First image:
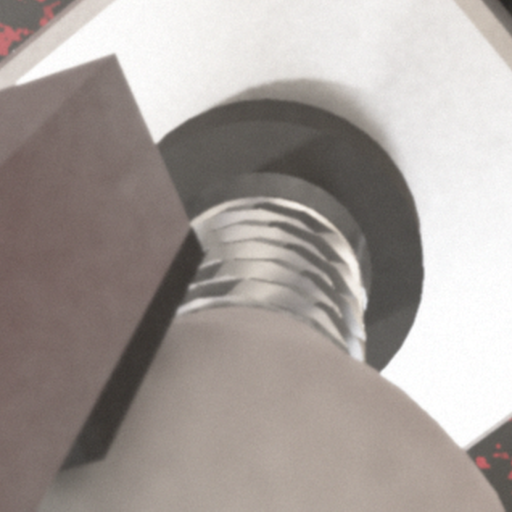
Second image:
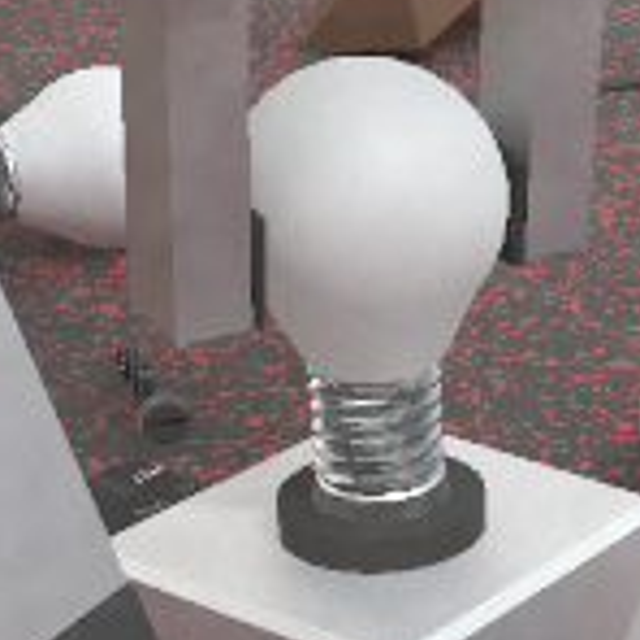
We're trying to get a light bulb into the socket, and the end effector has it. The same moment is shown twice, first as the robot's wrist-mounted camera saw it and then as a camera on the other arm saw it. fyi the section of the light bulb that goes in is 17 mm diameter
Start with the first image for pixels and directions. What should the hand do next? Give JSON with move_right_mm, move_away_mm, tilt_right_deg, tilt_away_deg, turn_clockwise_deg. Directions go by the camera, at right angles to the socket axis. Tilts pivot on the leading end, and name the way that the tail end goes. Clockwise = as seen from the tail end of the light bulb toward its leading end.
{"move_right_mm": -0.1, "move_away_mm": 0.0, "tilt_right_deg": 0, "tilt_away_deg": 0, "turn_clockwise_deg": 0}
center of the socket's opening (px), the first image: [263, 274]
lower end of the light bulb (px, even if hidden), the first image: [262, 285]
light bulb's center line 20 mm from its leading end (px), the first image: [232, 458]
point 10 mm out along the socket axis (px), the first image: [251, 345]
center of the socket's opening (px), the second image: [381, 491]
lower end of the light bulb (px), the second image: [380, 479]
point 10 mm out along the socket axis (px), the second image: [377, 420]
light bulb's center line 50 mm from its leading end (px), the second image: [361, 102]
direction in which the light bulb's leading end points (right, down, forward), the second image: [-0.02, 0.91, 0.42]
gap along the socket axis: 2 mm
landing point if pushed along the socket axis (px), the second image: [381, 491]
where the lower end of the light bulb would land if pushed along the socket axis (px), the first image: [264, 274]
